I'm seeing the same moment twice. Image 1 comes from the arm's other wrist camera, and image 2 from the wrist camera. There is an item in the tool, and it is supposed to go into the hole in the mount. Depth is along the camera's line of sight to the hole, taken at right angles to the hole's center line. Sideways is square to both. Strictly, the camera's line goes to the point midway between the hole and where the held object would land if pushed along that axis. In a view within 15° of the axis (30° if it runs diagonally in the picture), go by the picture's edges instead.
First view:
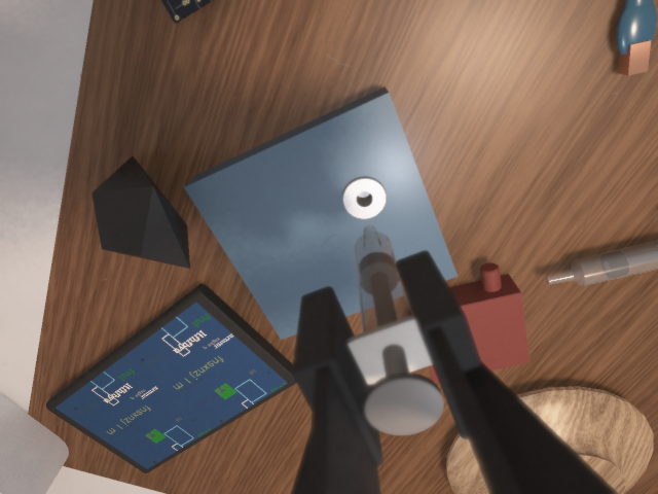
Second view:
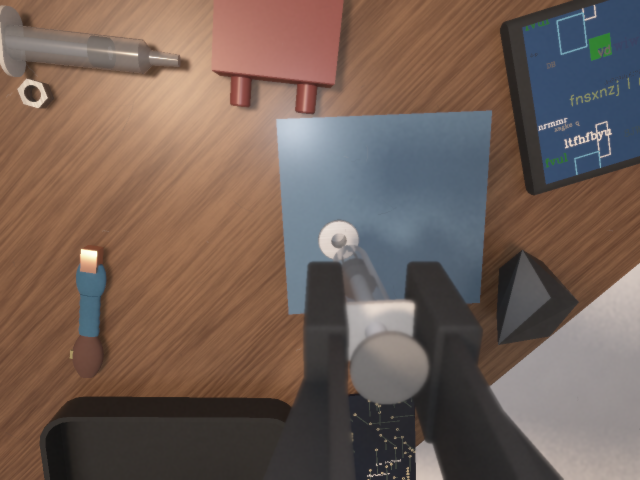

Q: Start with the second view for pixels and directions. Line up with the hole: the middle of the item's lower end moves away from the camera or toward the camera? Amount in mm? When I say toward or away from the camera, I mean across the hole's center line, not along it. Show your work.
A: The second view: tip at (346, 251), hole at (339, 240)
The first view: tip at (369, 230), hole at (364, 199)
Let g be the gap along the axis, d the offset away from the second view's camera, and s the offset to the right in the second view
s ≈ 1.3 mm
In the second view it looks 4.4 mm out along the axis: 0.28 g + 0.96 d - 0.01 s = 4.4
In the first view it looks 10.7 mm out along the axis: 0.37 g - 0.78 d + 0.51 s = 10.7
Solving: g = 22.8 mm, d = -2.1 mm
=> away, 2.1 mm
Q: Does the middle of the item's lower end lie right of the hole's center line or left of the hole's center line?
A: right
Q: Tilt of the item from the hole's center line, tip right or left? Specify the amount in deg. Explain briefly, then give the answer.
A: Tip at (346, 251)
50 mm back along its center line: (367, 310)
If it were straight, that would be at (371, 310)
The difference has a component of 3.0 px left
At about 4.13 px/mm, that's 3.0 / 4.13 = 0.7 mm
Its tail end leans asin(0.7 / 50) = 1° that way, so its tip points right
=> right, 1 deg
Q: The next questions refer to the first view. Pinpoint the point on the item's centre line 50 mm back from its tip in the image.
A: (387, 320)
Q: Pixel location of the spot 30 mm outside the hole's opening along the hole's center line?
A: (369, 233)
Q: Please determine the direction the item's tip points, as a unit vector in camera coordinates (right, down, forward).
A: [0.00, -0.46, 0.89]
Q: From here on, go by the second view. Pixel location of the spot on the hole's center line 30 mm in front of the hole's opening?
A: (347, 263)
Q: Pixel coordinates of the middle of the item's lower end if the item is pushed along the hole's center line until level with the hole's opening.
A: (340, 235)
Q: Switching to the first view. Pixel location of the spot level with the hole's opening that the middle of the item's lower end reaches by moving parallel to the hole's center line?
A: (365, 205)
